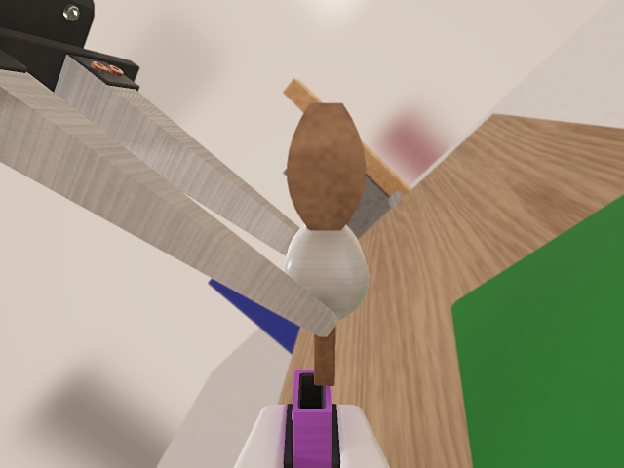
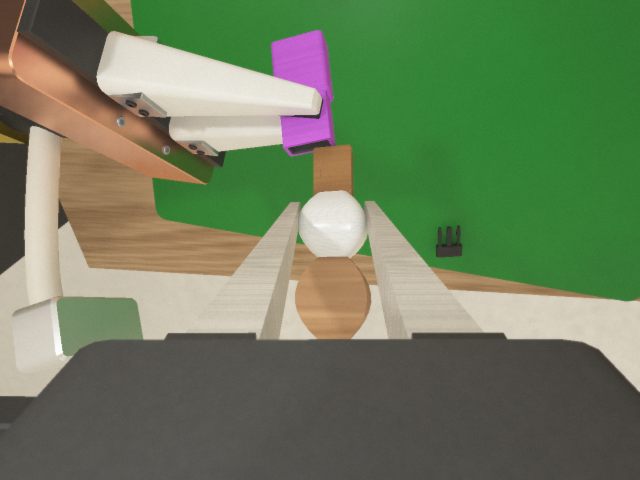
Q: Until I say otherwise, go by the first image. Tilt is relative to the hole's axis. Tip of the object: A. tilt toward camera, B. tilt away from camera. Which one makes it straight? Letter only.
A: A
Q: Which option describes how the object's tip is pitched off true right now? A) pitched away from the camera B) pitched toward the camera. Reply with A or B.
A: A
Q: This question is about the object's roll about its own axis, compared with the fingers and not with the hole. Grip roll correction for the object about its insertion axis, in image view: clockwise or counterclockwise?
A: clockwise
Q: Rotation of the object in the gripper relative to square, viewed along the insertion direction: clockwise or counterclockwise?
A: Counterclockwise
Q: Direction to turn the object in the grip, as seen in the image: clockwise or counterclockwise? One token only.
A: clockwise
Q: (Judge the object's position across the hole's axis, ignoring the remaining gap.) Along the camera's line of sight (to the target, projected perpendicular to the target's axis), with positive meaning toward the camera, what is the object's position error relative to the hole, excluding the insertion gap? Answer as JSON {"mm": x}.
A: {"mm": -9.7}
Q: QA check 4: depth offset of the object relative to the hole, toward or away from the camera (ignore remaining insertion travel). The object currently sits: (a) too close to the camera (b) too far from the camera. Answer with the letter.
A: b
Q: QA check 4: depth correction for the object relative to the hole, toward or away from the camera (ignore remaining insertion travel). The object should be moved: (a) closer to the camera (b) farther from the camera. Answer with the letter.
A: a
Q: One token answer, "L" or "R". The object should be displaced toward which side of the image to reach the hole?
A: L
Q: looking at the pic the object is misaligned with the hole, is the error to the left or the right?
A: to the right
